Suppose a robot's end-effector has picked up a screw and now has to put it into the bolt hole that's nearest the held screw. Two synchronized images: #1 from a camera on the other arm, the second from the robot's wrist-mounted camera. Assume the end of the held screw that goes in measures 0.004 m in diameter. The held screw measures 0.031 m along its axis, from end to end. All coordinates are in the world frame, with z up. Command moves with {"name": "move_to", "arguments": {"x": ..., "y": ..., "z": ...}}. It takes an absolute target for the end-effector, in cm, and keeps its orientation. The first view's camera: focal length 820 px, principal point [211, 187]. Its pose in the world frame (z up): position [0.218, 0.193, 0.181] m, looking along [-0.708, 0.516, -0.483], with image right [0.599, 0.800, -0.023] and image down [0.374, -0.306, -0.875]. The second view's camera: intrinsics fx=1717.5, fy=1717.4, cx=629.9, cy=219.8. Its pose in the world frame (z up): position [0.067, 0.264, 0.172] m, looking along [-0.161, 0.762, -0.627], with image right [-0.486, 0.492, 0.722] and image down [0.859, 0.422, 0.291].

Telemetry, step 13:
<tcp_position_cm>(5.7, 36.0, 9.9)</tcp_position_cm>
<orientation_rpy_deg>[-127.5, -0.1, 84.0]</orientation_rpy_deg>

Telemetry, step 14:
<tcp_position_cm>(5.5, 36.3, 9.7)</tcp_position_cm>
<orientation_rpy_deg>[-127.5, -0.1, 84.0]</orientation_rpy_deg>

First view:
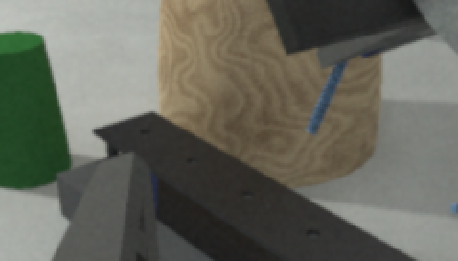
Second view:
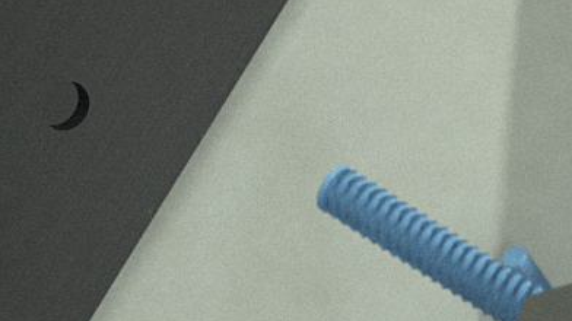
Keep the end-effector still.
{"name": "move_to", "arguments": {"x": 5.5, "y": 36.3, "z": 9.7}}

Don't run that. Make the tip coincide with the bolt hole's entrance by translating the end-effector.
{"name": "move_to", "arguments": {"x": 5.8, "y": 36.2, "z": 6.3}}
